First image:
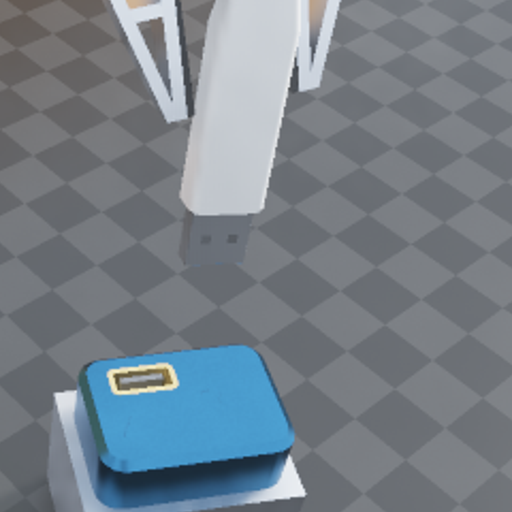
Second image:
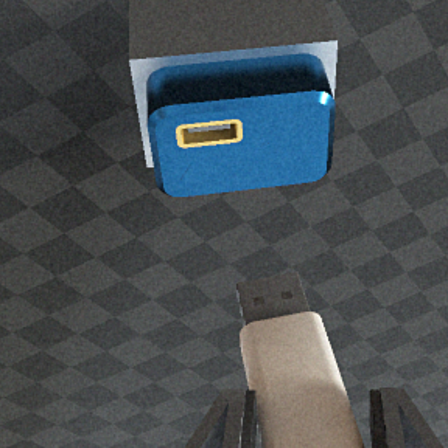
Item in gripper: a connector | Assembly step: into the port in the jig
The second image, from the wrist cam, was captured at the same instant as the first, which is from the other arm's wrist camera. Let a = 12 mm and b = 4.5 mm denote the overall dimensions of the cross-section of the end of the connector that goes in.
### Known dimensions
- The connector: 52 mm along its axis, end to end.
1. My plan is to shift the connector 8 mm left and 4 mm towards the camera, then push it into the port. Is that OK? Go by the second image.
No. Swing the connector's rear end 4° left and 11° away from the camera, pivoting on its tip. Then make that move, and slide it straight in.
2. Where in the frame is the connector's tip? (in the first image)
(210, 258)
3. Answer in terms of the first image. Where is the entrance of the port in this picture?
(142, 379)
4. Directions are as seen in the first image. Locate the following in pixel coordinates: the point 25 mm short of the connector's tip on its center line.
(232, 140)
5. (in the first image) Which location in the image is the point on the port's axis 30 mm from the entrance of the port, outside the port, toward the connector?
(160, 281)
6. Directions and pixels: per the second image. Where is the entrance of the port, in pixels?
(209, 133)
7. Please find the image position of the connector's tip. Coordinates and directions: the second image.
(267, 285)
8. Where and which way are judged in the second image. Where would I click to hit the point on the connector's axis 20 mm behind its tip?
(290, 368)
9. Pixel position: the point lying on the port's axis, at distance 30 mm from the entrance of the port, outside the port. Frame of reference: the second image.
(221, 240)
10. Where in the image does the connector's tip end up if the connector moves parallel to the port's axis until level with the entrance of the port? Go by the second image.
(244, 141)
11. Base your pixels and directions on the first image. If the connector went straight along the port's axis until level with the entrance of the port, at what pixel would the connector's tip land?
(182, 388)
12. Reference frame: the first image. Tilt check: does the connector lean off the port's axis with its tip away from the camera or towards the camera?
Towards
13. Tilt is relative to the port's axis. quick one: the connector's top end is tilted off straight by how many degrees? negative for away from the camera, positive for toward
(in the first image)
-12°
